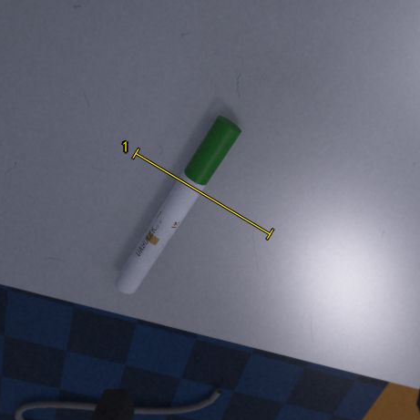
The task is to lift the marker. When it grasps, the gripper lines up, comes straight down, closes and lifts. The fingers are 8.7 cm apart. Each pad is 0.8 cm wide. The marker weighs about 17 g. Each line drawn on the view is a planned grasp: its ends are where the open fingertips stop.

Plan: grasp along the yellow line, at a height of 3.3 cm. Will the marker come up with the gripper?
No
